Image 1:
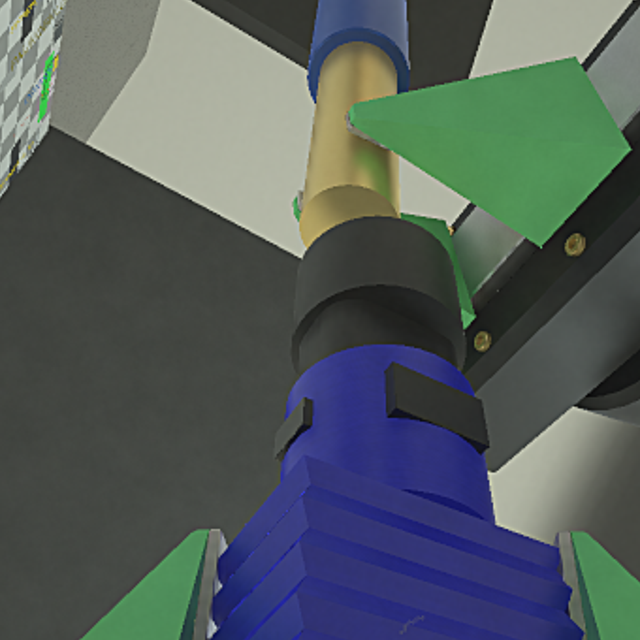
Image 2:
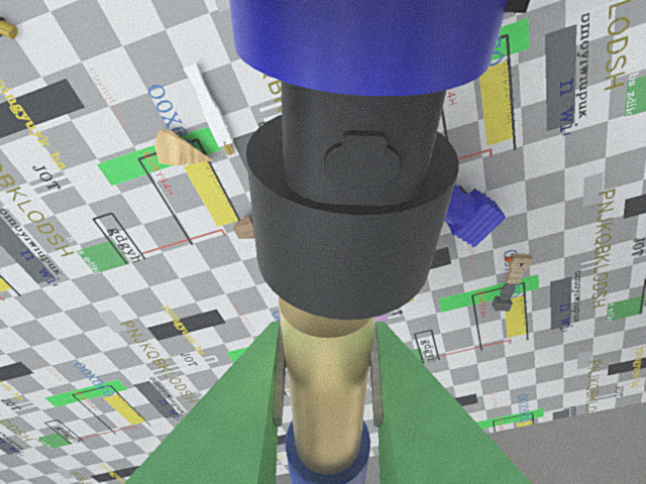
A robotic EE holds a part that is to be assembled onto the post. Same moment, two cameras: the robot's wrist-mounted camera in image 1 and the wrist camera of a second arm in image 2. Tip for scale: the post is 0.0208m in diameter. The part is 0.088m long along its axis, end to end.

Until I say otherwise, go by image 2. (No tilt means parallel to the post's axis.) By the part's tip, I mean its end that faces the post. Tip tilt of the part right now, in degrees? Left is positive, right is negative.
+2°
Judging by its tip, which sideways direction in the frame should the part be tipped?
Right
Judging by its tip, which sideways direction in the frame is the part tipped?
Left
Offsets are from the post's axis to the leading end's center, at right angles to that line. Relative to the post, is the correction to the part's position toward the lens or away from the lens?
Away from the lens
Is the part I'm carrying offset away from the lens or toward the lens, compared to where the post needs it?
It's offset toward the lens.
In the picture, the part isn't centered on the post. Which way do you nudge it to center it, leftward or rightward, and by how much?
Leftward, 2.8 mm
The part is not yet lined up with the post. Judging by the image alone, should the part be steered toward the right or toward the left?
Toward the left
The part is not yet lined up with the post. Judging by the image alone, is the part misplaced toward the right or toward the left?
Toward the right
